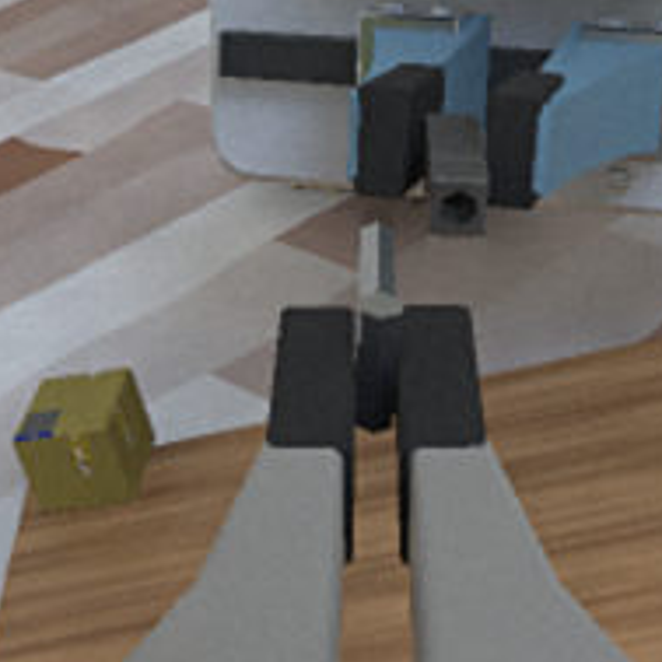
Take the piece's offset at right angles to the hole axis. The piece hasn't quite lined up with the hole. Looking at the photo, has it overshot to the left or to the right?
It has overshot to the left.

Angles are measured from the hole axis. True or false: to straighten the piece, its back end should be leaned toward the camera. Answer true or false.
true

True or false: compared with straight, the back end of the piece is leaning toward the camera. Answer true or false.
false
